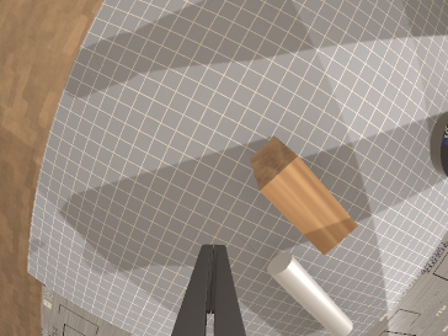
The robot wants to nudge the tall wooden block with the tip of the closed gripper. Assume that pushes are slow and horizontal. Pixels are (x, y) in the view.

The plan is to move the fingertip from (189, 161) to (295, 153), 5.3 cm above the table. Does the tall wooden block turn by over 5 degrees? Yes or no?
Yes
